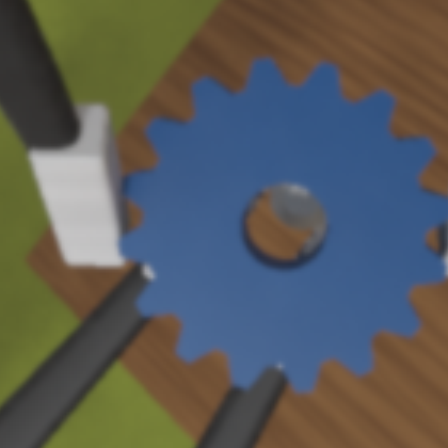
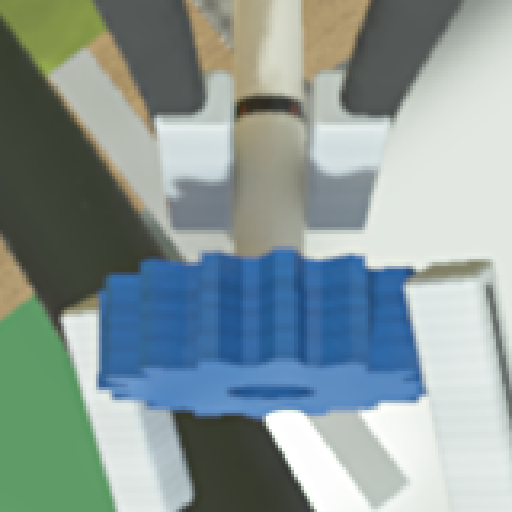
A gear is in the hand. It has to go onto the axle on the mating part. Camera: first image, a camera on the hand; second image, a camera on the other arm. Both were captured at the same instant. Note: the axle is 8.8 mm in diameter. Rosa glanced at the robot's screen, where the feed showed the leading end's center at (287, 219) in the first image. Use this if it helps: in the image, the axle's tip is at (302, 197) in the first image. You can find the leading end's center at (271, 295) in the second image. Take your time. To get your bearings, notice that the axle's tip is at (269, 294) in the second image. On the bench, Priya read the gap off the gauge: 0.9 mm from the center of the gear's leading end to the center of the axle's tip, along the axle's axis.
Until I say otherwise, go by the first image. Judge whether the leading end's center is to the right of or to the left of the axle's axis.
left
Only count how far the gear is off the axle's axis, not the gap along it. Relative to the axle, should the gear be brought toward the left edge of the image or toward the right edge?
It should be brought toward the right edge.
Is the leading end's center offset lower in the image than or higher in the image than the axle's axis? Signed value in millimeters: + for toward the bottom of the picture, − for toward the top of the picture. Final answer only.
2.7
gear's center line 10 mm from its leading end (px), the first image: (284, 226)
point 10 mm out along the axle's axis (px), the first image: (301, 203)
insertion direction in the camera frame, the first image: [0.09, -0.23, 0.97]
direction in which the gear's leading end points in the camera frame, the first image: [0.09, -0.23, 0.97]
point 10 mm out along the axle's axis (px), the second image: (269, 375)
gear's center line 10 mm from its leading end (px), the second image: (271, 378)
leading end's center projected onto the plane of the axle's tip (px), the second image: (271, 287)
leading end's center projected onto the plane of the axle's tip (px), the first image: (287, 218)
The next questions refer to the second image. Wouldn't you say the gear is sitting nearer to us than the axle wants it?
Yes
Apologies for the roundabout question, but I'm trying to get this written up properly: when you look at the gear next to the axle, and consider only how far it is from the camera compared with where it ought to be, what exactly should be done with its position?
Move it farther from the camera
